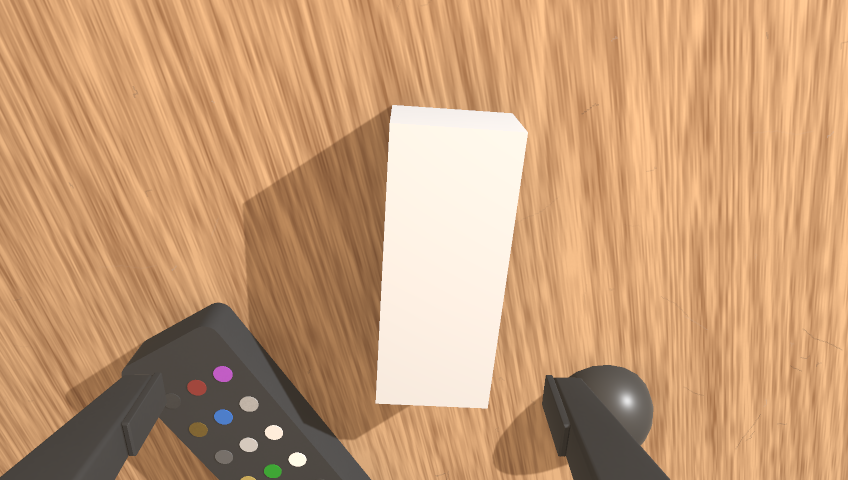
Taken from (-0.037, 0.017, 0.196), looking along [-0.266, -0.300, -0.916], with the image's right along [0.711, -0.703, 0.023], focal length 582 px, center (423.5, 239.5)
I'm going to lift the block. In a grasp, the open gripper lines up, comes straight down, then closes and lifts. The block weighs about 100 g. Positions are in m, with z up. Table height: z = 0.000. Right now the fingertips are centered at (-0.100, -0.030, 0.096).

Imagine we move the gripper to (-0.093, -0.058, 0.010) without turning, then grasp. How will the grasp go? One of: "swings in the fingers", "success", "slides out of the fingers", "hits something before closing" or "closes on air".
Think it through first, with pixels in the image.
Open fingertips: (338, 266) and (559, 269)
Their height above the table: 0.010 m
Way in: clear.
The fingers overlap it by 0.018 m from their tips.
Width at the pads: 0.040 m
Once gripped, the pads press on it head-on.
Weight: about 100 g
Center of mass: (441, 262), 0.004 m horizontally from the middle of where it's gripped
The pads can hold that.
Answer: success

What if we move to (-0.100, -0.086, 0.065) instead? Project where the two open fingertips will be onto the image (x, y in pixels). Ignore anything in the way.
(370, 429) and (643, 430)

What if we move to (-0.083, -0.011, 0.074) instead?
(178, 231) and (527, 236)

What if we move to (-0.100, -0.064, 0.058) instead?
(316, 371) and (591, 373)

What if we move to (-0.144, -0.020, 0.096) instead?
(9, 476) and (365, 476)
